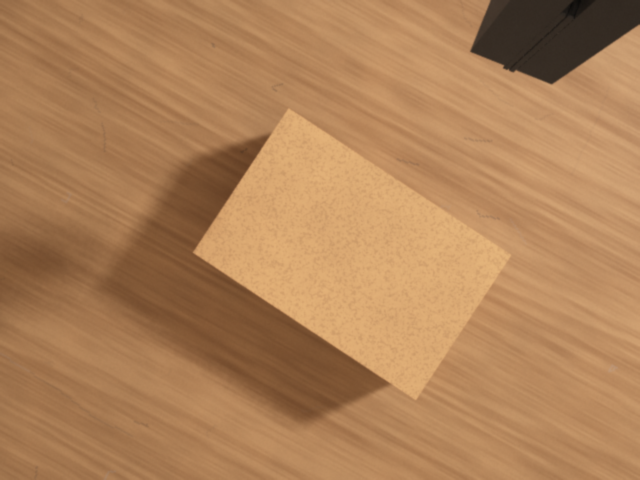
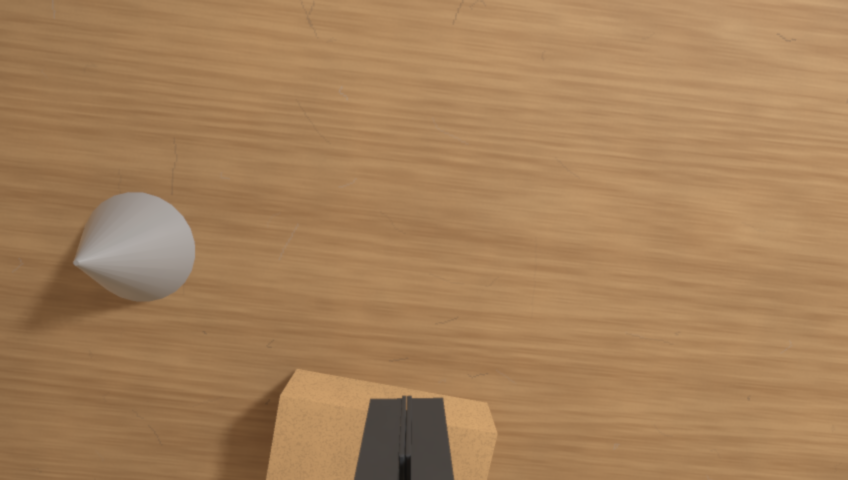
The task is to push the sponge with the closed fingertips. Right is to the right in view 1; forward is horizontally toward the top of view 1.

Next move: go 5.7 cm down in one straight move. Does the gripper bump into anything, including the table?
No
